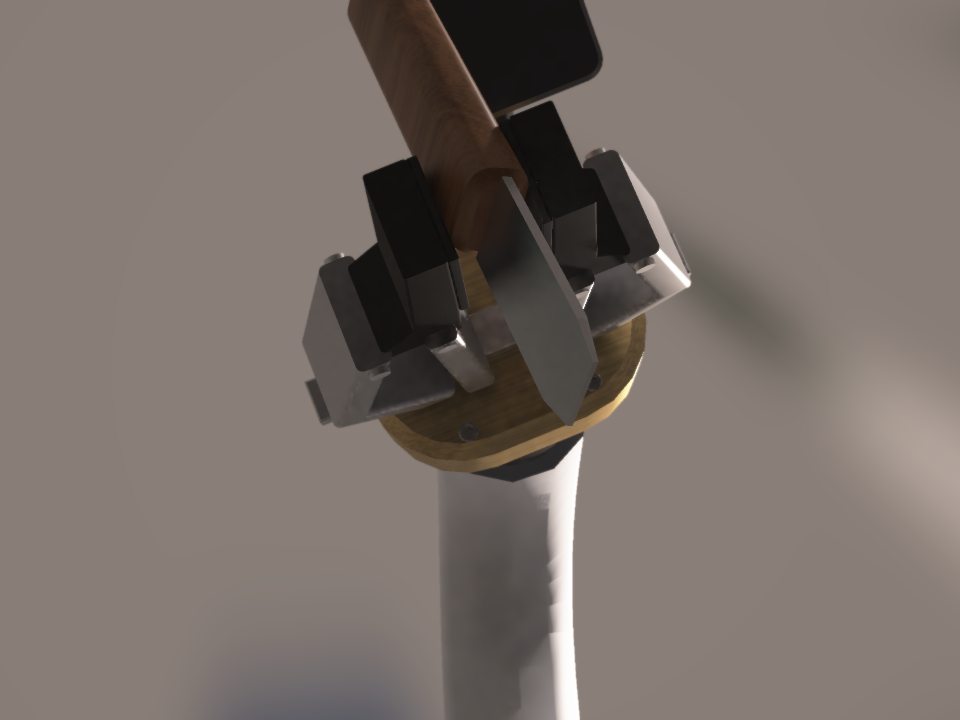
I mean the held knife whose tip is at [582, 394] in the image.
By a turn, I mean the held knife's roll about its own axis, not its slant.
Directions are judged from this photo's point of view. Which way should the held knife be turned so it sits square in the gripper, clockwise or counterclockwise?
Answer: Counterclockwise

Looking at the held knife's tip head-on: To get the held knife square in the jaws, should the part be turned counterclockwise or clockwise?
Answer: Counterclockwise

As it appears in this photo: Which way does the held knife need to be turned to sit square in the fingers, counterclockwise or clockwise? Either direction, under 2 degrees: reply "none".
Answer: Counterclockwise

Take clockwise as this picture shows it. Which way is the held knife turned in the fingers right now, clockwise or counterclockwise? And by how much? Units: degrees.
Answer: Clockwise, 30 degrees
